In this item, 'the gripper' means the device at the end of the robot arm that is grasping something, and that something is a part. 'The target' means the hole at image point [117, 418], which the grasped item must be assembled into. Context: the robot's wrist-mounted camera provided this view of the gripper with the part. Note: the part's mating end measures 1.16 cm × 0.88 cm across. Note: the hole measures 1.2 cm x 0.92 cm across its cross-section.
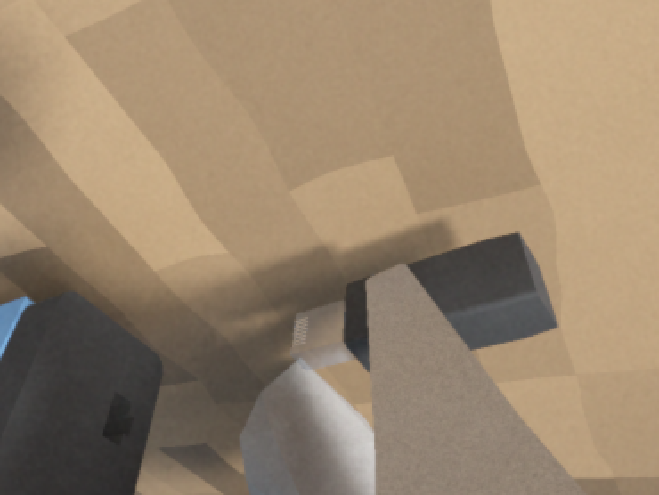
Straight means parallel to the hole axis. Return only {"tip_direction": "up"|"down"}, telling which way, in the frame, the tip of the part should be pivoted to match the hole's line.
{"tip_direction": "up"}
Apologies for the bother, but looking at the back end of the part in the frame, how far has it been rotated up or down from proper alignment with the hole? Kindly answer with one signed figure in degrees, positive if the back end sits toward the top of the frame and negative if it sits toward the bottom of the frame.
+2°
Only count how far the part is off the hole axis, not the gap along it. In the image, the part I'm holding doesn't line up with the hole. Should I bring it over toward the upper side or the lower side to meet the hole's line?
lower
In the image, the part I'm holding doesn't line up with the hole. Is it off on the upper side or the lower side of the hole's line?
upper
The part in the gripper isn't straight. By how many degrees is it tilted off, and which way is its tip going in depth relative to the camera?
2°, tip away from the camera
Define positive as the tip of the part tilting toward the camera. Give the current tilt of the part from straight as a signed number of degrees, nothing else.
-2
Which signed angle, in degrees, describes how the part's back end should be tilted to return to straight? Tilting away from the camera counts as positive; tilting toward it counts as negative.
+2°
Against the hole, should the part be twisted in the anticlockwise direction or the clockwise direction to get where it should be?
anticlockwise
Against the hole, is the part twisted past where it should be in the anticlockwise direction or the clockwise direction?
clockwise
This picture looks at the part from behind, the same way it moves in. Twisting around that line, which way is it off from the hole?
Clockwise.
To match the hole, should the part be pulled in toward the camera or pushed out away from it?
Pulled in
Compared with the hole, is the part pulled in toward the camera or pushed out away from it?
Pushed out
